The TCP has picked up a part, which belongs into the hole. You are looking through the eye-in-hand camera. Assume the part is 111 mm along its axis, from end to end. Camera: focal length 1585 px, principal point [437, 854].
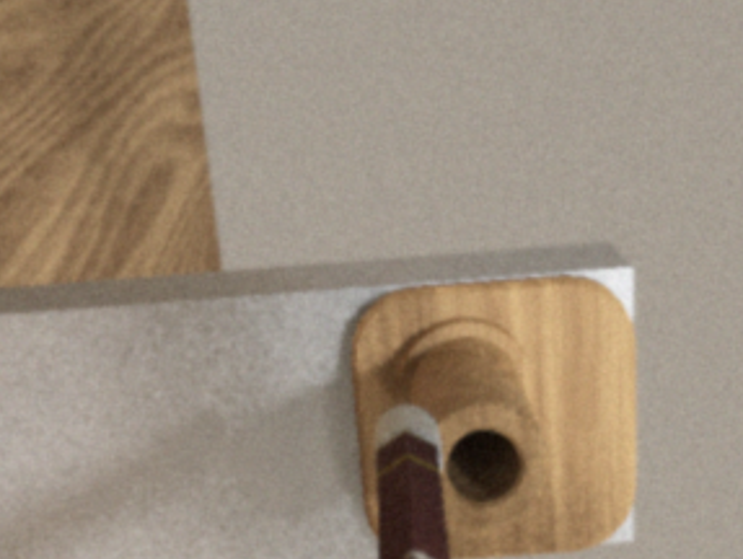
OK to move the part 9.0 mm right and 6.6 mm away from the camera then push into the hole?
No. Swing the part's rear end 2° toward the camera, pivoting on its leading end. Then make that move, and push it straight in.

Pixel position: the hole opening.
[483, 467]

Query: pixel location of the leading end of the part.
[406, 435]

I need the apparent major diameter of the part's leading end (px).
50 px

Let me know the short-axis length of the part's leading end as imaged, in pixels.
49 px

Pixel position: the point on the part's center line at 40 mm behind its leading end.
[413, 553]

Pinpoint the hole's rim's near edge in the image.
[477, 430]

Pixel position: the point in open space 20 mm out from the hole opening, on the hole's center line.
[494, 514]

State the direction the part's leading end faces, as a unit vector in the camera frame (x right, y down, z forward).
[-0.04, -0.53, 0.85]

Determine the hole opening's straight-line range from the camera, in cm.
21.1 cm

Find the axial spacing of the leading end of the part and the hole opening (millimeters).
3.1 mm

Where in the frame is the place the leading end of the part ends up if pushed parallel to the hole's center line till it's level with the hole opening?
[406, 429]

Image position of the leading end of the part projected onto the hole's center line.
[485, 474]

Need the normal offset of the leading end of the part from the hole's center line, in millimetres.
11.1 mm
